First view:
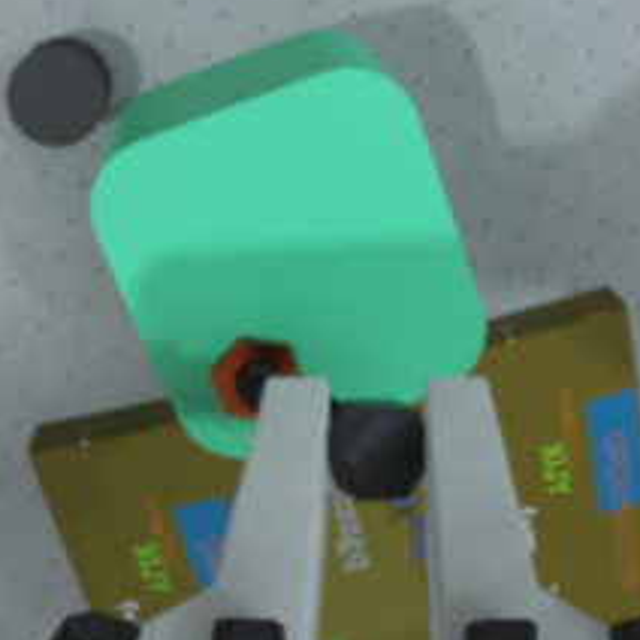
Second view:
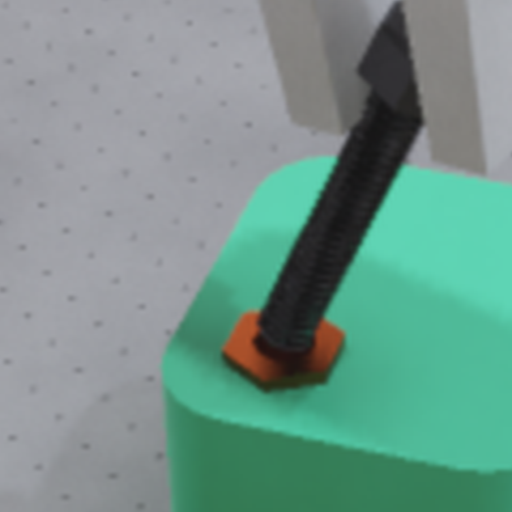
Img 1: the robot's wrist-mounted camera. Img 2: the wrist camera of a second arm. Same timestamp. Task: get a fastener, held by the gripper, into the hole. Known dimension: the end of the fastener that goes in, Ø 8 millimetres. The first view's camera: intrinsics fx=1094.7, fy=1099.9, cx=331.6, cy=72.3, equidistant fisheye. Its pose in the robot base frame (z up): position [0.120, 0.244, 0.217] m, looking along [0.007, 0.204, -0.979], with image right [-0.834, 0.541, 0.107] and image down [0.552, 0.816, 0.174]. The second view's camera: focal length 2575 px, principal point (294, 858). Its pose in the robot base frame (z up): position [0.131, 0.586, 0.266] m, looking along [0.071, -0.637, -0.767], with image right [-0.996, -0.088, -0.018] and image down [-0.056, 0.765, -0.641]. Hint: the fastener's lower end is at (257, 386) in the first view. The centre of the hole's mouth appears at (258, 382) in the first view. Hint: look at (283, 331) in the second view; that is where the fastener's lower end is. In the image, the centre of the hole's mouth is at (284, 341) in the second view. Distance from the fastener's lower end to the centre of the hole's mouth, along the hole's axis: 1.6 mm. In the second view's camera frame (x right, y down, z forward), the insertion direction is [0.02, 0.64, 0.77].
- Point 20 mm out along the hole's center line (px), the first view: (264, 439)
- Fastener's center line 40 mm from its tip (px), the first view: (362, 442)
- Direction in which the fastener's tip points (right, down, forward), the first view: [-0.41, 0.07, 0.91]
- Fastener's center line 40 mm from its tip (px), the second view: (406, 90)
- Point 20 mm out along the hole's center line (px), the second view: (280, 216)
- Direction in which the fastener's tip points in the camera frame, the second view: [-0.37, 0.58, 0.72]
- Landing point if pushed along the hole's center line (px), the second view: (283, 341)
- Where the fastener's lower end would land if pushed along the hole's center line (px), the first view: (257, 382)
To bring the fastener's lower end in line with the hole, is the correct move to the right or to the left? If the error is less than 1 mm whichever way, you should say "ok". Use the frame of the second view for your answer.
ok
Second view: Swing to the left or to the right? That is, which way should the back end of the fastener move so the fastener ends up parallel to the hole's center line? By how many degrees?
Left, 23 deg
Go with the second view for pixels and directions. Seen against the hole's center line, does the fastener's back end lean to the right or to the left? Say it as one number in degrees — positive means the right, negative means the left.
23
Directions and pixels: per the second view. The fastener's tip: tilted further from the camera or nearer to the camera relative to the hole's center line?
Further
